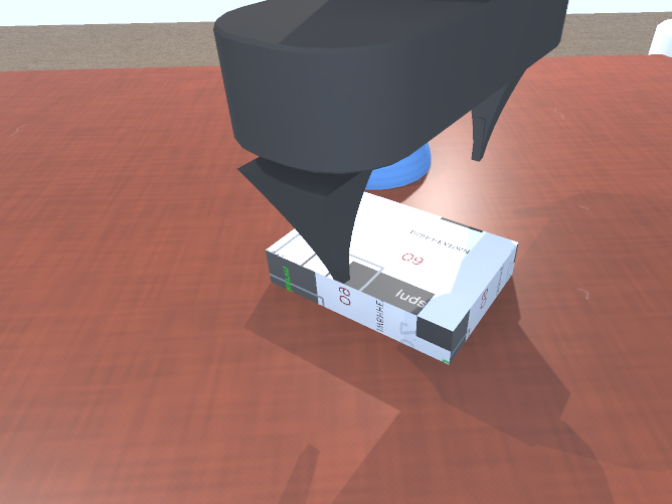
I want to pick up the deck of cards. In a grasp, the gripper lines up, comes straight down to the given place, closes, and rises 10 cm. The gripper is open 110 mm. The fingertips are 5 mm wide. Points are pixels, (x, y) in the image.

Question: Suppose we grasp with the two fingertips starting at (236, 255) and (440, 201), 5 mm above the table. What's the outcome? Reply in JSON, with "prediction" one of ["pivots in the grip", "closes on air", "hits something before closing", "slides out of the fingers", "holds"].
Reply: {"prediction": "slides out of the fingers"}
